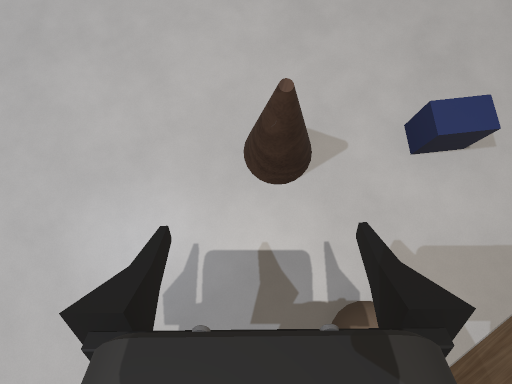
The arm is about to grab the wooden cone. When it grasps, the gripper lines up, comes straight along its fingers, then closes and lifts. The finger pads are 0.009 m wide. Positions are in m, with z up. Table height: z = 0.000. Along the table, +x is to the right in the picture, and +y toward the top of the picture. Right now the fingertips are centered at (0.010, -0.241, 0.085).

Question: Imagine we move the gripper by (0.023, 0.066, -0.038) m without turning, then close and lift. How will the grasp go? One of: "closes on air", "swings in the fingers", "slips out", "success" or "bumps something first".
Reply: success
